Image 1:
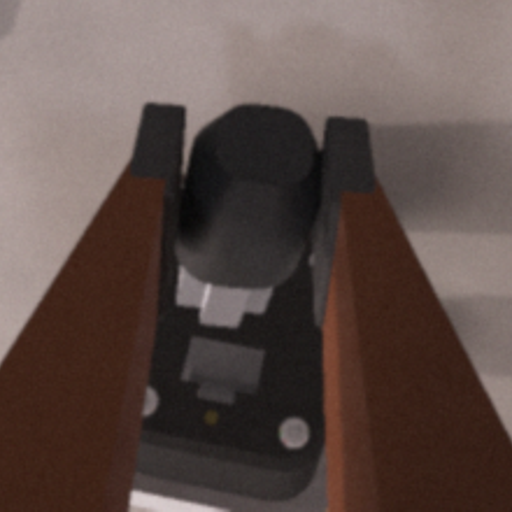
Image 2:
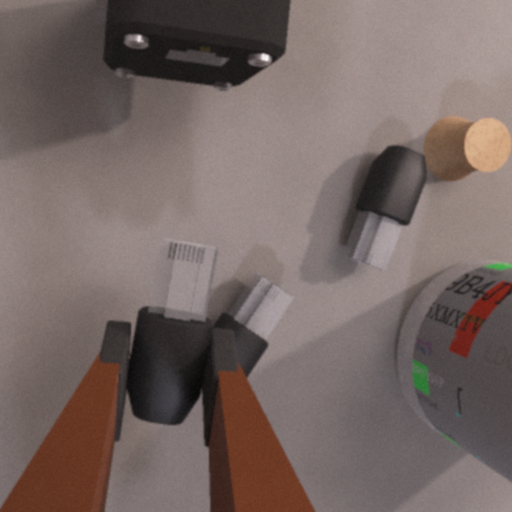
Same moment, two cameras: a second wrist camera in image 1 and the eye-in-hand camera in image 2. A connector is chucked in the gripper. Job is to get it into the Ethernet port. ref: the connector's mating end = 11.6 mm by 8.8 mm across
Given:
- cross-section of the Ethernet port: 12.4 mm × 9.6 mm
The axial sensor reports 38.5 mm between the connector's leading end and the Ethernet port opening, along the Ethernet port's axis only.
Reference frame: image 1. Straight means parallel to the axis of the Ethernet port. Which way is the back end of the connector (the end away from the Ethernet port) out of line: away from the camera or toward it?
Toward it
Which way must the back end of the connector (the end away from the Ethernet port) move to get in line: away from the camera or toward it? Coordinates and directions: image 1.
Away from the camera
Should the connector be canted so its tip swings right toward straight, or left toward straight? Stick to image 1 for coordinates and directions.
Right
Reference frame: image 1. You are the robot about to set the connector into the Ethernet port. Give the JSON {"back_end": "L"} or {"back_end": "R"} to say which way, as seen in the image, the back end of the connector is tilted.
{"back_end": "R"}
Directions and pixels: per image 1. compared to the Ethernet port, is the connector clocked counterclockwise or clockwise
counterclockwise
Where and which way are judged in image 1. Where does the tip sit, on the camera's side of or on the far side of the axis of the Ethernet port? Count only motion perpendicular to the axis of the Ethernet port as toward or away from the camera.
Camera's side
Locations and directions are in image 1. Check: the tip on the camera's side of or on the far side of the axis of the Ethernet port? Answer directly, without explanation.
Camera's side
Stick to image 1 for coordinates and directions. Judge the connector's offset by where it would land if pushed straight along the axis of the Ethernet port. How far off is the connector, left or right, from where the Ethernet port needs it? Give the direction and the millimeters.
1.5 mm left
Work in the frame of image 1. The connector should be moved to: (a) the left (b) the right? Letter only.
b
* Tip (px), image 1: (221, 286)
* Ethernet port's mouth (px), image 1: (223, 364)
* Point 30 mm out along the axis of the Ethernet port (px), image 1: (233, 279)
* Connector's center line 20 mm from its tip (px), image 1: (243, 214)
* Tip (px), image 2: (189, 243)
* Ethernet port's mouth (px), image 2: (196, 58)
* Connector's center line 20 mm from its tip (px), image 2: (171, 338)
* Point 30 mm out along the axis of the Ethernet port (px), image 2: (184, 200)
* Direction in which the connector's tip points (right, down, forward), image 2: [0.18, -0.98, -0.03]
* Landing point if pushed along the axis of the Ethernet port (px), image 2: (206, 52)
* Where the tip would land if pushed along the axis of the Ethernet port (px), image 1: (210, 397)
